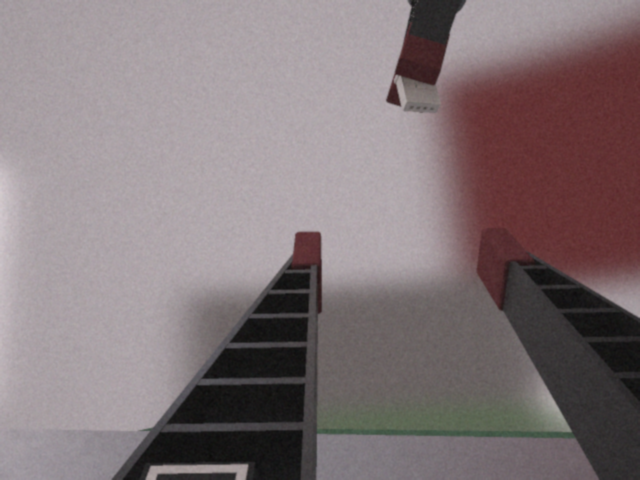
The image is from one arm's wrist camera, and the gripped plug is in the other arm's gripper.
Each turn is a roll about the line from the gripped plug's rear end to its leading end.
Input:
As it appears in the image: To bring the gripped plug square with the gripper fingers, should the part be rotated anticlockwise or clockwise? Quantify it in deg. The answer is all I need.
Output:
anticlockwise, 4°

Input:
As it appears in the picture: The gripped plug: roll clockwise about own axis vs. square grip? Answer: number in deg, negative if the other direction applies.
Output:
4
